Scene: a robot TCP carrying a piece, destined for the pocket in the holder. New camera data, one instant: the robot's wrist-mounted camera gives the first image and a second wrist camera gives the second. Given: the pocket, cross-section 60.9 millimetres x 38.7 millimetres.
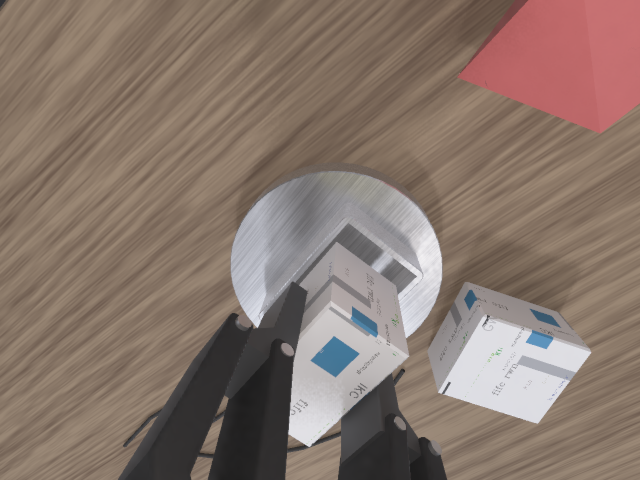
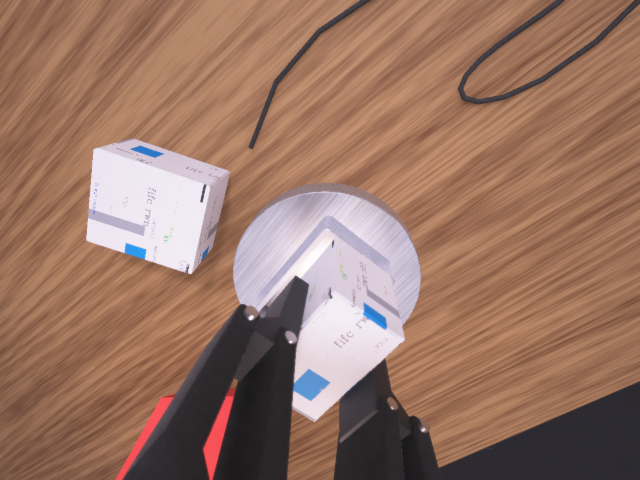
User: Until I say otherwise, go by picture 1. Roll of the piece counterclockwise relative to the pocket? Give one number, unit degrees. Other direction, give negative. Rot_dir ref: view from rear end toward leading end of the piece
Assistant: 1
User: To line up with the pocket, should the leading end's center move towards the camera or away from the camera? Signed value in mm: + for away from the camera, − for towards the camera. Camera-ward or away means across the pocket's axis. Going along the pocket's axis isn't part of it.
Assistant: -4.4
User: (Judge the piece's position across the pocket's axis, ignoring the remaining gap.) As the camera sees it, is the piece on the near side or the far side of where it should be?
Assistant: the far side
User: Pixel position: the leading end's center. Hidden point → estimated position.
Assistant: (327, 305)
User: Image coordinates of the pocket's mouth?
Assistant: (337, 297)
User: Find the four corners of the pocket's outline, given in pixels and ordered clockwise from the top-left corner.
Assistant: (348, 222), (417, 276), (329, 361), (264, 317)
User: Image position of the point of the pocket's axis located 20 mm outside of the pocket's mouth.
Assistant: (336, 323)
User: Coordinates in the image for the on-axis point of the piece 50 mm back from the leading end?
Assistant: (318, 382)
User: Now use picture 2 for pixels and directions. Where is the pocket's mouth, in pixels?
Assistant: (319, 300)
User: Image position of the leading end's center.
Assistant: (328, 293)
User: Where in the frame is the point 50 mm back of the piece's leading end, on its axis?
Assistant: (323, 363)
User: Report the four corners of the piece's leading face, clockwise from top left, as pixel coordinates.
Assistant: (337, 237), (387, 274), (320, 342), (273, 311)
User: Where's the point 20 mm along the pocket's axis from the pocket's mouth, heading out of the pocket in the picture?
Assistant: (316, 323)
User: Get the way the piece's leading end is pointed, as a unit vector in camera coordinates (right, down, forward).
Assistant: [0.06, -0.40, 0.91]
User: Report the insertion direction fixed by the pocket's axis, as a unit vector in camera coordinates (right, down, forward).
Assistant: [0.07, -0.39, 0.92]
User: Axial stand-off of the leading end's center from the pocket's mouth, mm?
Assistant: 0.3 mm
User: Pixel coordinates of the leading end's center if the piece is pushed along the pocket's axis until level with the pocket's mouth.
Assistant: (328, 293)
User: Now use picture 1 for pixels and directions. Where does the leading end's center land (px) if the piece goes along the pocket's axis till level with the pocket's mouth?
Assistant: (327, 305)
